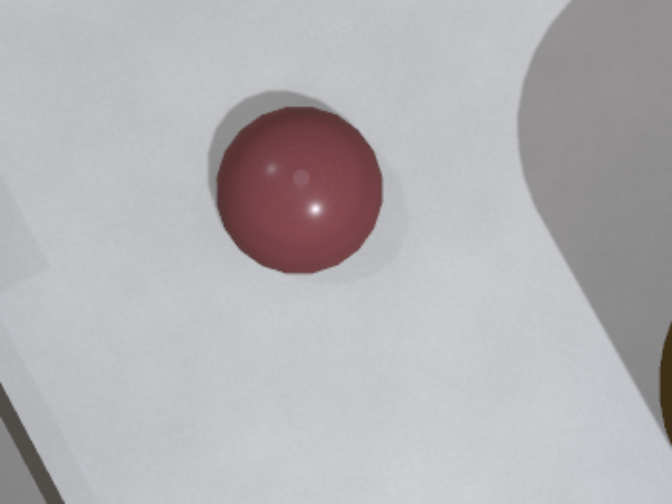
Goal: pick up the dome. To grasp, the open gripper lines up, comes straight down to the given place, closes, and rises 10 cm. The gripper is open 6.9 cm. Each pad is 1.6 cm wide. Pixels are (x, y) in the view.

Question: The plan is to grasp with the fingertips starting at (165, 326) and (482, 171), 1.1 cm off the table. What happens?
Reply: It slips out of the fingers as they lift.
